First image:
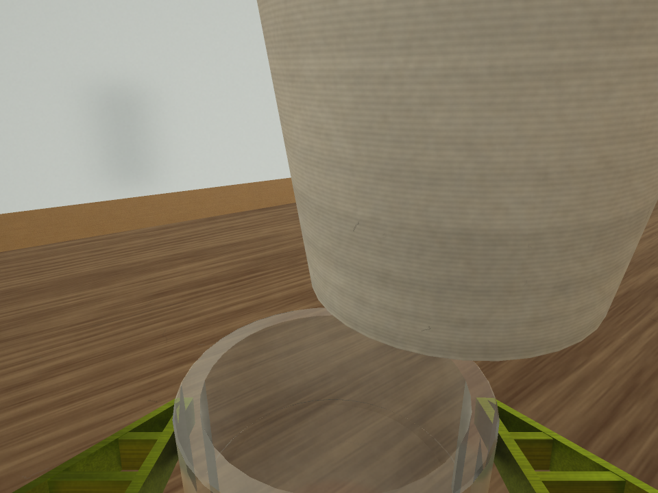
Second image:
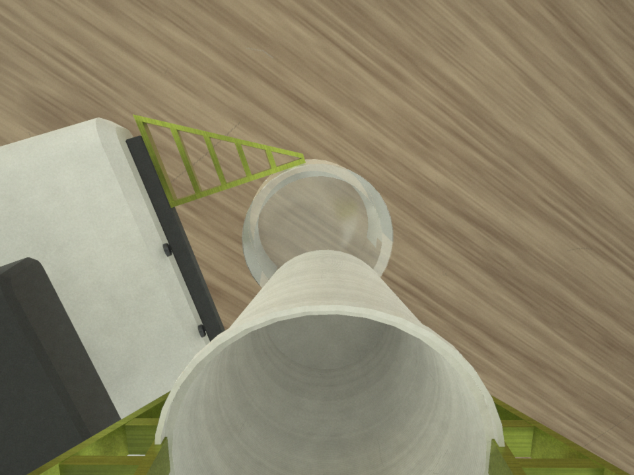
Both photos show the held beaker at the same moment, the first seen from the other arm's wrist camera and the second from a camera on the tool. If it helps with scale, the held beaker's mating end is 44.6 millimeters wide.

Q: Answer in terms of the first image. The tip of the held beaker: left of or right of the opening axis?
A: right
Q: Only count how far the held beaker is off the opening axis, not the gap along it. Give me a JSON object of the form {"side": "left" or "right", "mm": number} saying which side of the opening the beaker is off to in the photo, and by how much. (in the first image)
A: {"side": "right", "mm": 18.7}
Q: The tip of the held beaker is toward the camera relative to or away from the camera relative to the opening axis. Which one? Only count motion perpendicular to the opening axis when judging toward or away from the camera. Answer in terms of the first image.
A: toward
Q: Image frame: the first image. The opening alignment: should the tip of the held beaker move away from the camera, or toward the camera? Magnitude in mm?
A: away, 2.7 mm
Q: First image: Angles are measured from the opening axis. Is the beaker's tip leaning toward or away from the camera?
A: It's leaning away from the camera.
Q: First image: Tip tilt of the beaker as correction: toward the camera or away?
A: As correction, the tip should be tilted 5° toward the camera.
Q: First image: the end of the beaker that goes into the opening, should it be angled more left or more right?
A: left
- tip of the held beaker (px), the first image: [447, 269]
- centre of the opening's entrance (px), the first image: [335, 380]
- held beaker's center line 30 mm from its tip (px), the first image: [464, 70]
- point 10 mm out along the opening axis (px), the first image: [335, 336]
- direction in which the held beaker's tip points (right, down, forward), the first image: [0.04, 0.91, 0.42]
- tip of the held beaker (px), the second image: [325, 312]
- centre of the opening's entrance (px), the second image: [318, 240]
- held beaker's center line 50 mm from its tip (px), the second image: [327, 399]
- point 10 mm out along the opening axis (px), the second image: [321, 247]
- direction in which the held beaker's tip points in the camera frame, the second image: [0.01, -0.22, 0.98]
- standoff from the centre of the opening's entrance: 26.1 mm
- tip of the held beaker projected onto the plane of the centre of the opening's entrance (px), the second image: [319, 285]
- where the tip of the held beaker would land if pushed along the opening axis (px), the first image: [433, 399]
